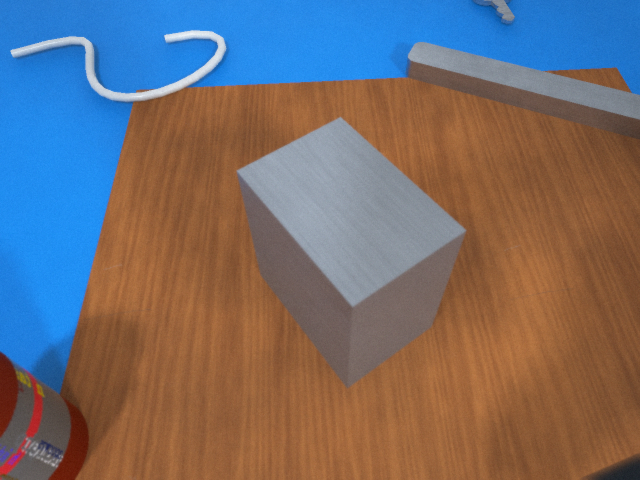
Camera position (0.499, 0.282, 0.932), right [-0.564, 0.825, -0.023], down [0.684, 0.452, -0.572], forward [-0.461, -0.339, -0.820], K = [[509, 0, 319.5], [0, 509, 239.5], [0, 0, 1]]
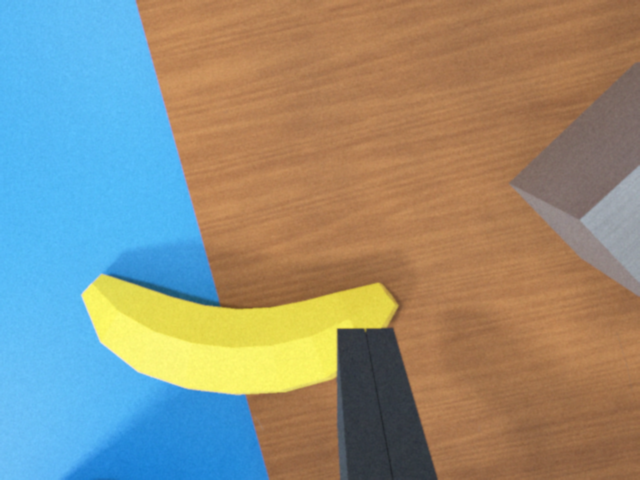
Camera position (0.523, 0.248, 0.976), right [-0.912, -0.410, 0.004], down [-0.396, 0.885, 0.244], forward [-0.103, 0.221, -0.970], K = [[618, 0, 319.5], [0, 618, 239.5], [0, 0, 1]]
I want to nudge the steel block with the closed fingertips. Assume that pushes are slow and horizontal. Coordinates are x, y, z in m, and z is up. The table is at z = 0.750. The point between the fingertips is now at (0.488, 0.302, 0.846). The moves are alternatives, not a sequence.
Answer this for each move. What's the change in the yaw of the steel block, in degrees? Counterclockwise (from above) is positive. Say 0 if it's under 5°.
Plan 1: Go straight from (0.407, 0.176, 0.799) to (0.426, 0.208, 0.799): 23
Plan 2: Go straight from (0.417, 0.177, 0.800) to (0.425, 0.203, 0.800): 15
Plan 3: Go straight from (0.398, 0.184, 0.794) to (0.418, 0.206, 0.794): 13
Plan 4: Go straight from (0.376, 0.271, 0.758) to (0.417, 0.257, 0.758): -36
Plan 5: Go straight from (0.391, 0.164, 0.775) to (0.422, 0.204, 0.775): 18
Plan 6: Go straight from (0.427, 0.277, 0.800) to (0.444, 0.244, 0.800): -30
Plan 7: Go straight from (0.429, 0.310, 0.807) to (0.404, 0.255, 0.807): 20
